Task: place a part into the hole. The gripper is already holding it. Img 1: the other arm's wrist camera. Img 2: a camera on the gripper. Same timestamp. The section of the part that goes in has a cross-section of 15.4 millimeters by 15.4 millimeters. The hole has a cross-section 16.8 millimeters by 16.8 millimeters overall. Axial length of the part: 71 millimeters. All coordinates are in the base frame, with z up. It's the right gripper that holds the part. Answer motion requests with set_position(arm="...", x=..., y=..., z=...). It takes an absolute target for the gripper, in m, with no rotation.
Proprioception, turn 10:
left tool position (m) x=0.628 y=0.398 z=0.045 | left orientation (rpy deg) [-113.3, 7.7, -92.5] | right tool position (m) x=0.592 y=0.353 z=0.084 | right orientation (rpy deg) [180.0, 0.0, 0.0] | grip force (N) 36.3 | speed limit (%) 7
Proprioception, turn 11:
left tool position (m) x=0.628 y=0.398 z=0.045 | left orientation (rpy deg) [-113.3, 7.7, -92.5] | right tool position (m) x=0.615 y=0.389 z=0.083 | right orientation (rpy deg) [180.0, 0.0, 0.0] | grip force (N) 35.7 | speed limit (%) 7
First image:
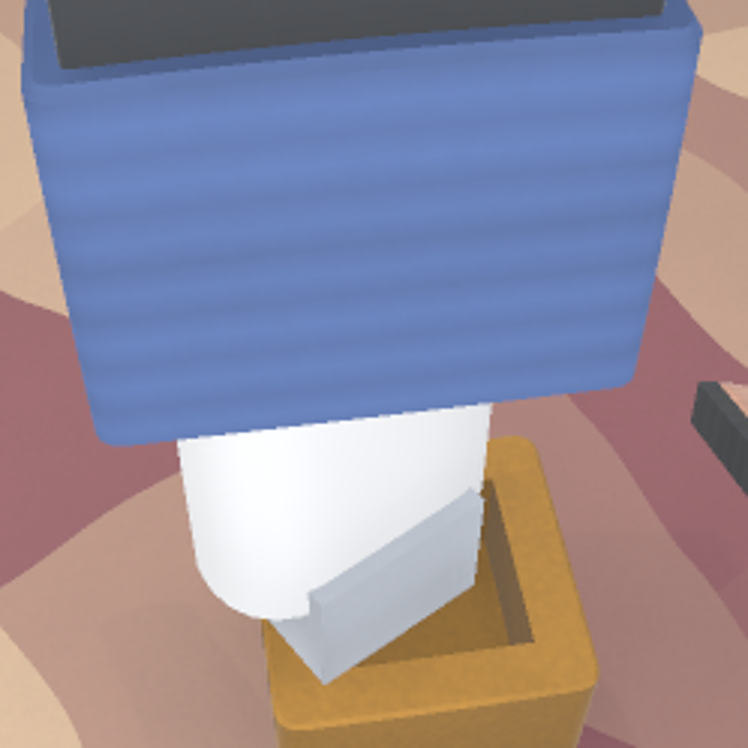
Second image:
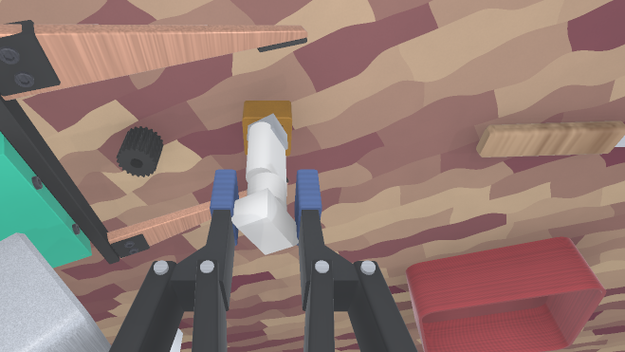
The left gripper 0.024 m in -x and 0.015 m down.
set_position(arm="left", x=0.604, y=0.398, z=0.030)
